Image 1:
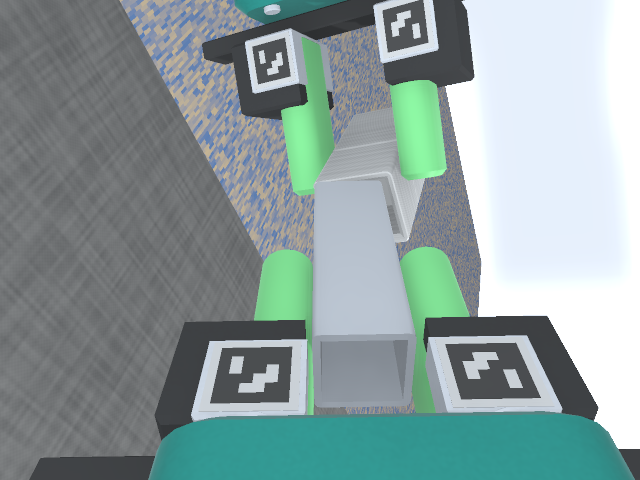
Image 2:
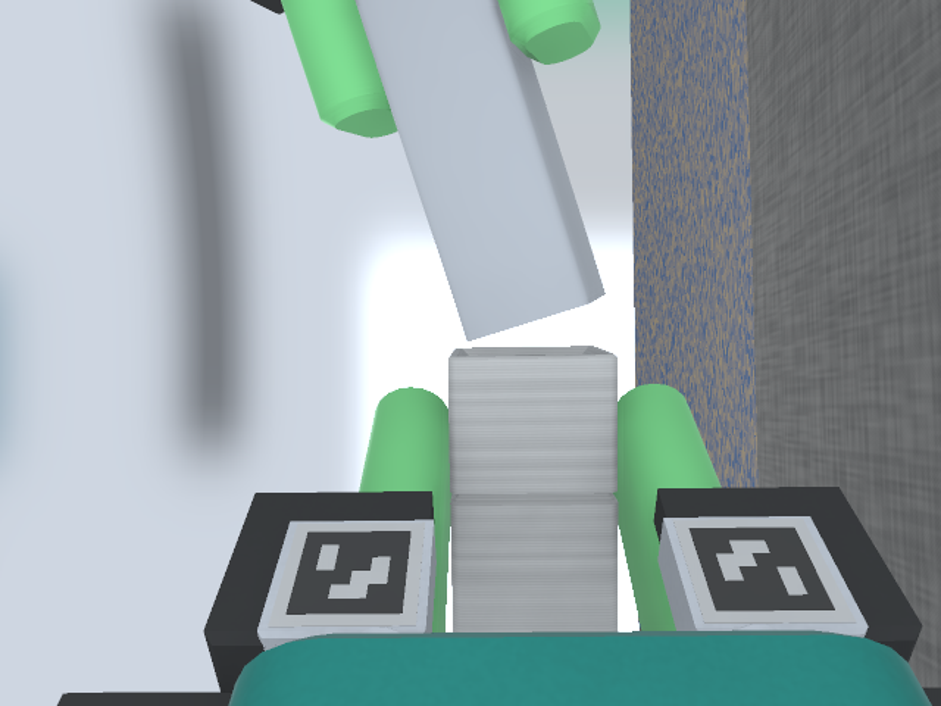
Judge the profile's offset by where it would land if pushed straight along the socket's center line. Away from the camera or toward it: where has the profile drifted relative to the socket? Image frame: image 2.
Toward it
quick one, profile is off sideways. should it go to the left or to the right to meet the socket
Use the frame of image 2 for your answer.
to the left
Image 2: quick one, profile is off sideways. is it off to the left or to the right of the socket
to the right
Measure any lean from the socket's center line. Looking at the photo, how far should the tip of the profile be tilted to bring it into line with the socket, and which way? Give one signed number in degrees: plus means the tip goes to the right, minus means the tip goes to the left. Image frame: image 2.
-17°
